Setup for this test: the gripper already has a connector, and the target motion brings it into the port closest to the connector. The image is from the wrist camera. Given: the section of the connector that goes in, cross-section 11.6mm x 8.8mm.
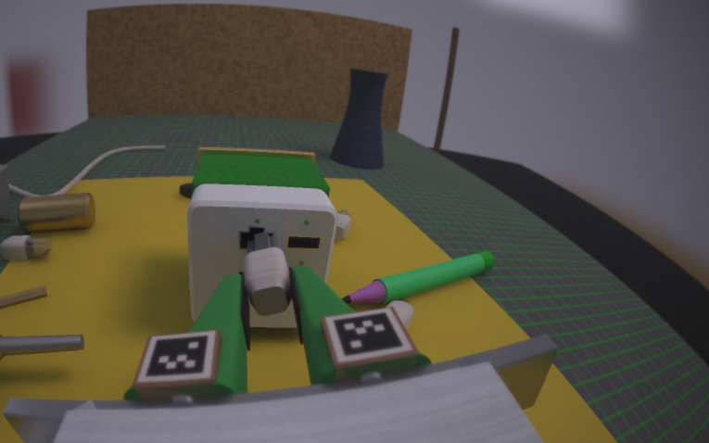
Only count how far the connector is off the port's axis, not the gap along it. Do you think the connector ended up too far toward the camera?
No
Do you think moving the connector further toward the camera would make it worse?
No
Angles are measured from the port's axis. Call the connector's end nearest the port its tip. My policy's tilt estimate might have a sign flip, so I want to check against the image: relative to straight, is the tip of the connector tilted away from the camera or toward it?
The tip is tilted toward the camera.
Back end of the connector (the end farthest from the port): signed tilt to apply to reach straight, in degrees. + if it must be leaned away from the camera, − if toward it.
-2°
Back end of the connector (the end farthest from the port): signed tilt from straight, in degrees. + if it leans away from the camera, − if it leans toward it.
2°
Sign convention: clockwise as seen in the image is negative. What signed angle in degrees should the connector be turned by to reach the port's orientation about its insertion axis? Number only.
-17
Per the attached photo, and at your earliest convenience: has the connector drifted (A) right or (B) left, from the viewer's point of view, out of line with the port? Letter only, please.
A
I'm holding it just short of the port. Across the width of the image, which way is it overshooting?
To the right.
